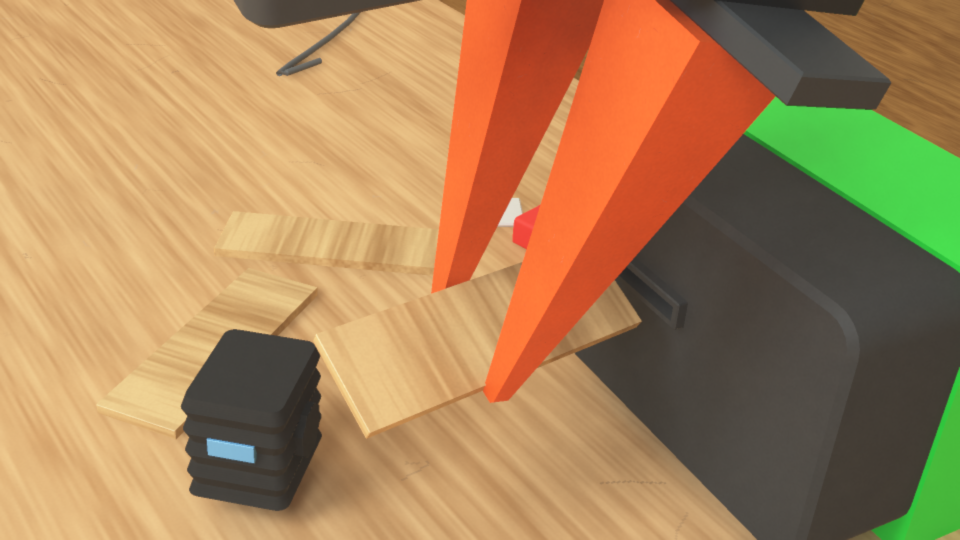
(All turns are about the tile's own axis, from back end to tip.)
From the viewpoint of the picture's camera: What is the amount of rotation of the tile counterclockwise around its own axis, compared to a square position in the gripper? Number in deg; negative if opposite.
-19

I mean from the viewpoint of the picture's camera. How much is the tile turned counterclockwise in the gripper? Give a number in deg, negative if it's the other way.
-19

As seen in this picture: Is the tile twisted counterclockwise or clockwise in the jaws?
Clockwise

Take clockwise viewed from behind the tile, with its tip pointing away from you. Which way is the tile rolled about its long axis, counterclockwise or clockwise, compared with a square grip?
Clockwise
